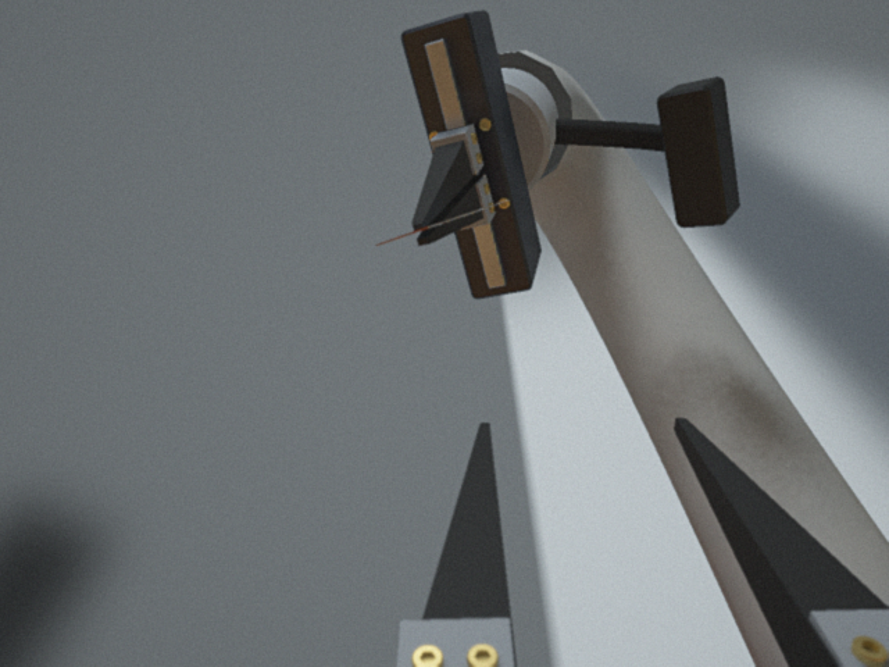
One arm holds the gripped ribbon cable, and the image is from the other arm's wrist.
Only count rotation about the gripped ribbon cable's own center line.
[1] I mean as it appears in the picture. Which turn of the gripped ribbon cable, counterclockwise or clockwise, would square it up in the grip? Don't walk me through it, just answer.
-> Clockwise
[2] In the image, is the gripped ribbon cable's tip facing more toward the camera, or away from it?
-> Toward
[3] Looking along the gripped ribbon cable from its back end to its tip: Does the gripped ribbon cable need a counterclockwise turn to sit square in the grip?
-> Yes
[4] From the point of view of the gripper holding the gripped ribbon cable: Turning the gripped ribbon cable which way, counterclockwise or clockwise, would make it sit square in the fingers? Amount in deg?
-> Counterclockwise, 13 degrees
